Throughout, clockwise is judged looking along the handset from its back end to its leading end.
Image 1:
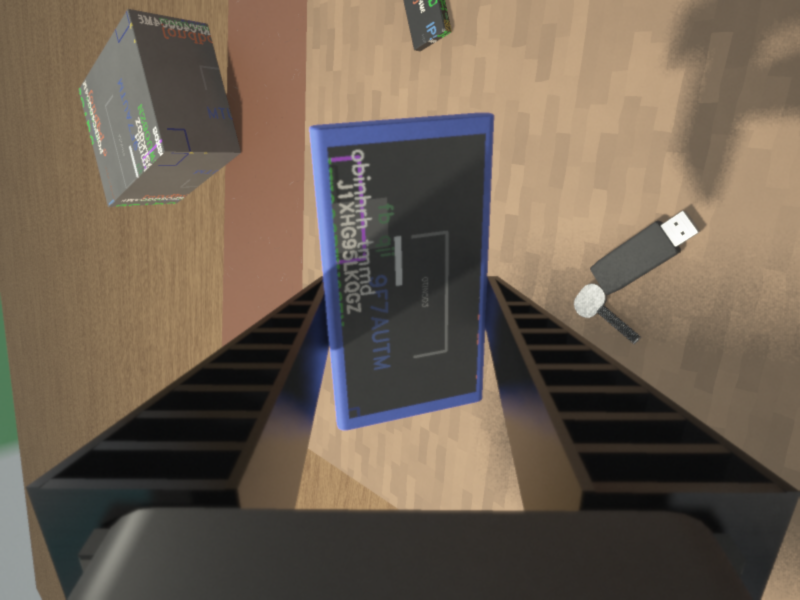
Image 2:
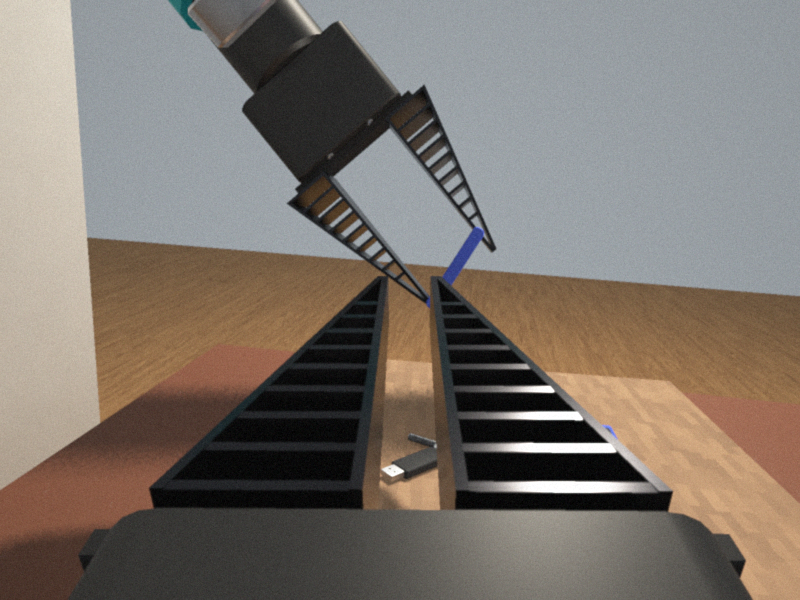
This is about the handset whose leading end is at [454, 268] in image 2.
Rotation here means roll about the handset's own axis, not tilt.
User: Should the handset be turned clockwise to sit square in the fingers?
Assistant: no
